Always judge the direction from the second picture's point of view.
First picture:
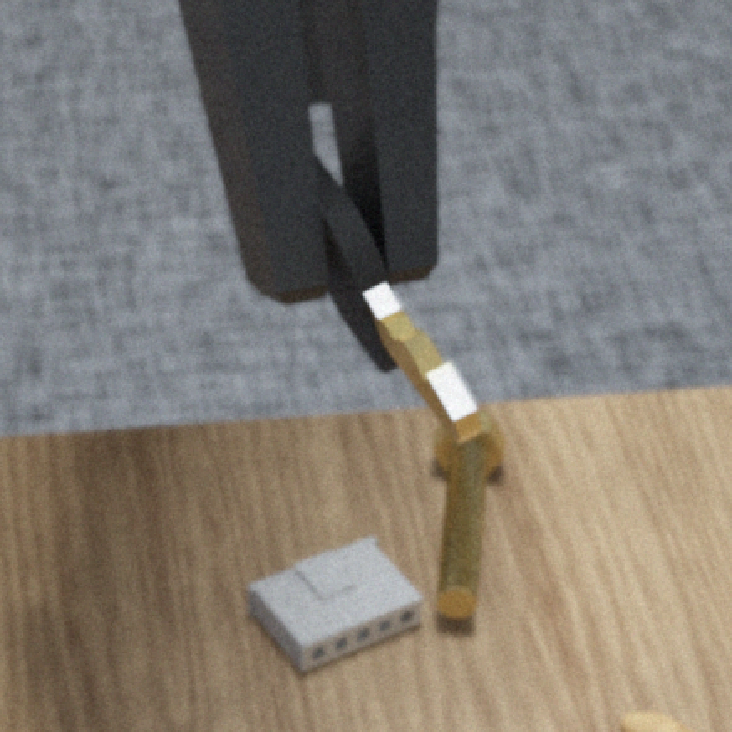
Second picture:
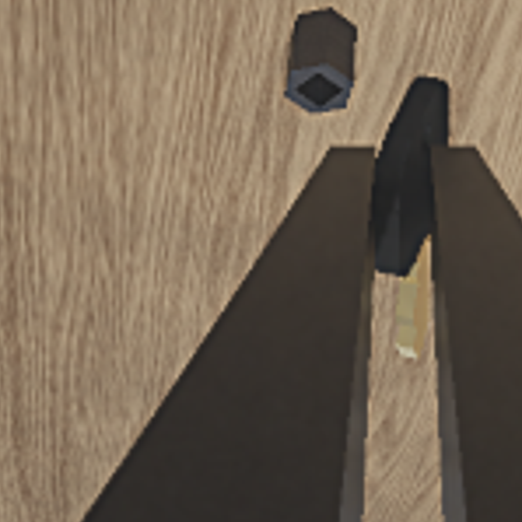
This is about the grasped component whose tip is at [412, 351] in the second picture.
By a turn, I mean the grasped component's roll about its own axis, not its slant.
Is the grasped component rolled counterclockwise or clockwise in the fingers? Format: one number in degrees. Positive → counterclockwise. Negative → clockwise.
-17

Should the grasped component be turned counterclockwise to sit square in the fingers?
yes
